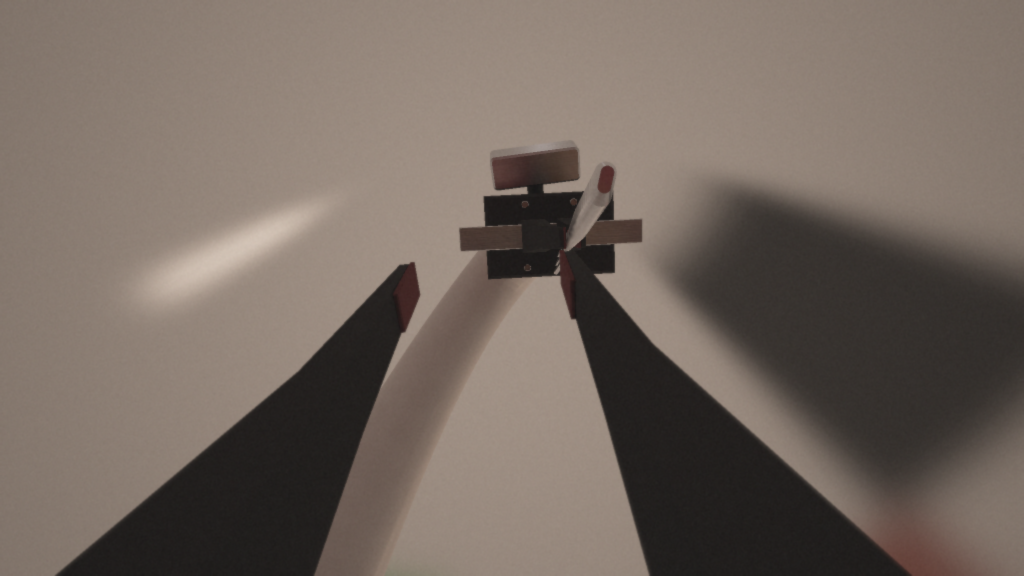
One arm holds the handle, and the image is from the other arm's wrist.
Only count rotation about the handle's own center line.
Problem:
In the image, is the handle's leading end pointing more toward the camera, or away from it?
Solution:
Toward

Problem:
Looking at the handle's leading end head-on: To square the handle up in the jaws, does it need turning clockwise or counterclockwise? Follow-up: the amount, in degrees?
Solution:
16° counterclockwise
